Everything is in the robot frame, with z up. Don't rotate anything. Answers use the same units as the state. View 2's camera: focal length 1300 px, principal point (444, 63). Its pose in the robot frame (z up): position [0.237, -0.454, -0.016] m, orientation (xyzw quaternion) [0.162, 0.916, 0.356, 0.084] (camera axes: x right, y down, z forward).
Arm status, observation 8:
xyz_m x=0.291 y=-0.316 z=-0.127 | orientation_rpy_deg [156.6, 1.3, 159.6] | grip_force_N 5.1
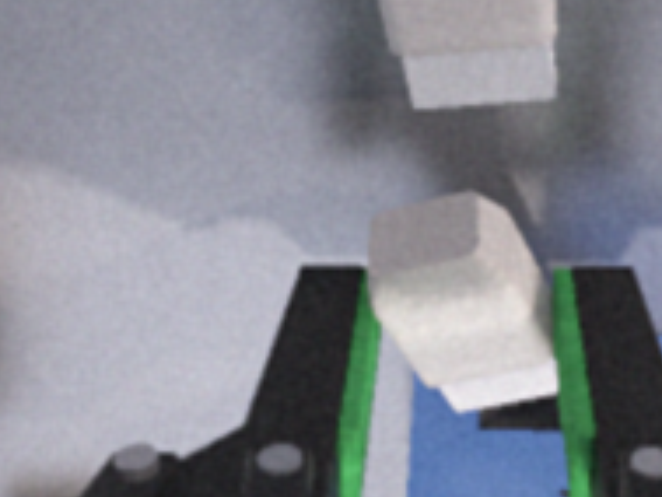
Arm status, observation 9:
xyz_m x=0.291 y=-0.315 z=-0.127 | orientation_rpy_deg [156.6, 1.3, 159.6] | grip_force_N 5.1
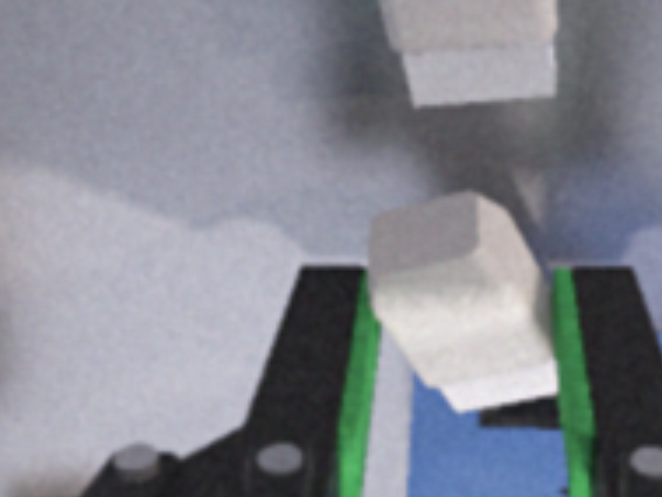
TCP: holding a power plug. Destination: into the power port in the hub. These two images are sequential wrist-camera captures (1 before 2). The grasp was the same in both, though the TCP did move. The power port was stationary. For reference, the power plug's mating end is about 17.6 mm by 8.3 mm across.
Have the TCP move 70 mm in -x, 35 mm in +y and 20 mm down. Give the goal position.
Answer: x=0.221 y=-0.280 z=-0.147
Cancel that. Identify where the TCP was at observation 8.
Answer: x=0.291 y=-0.316 z=-0.127
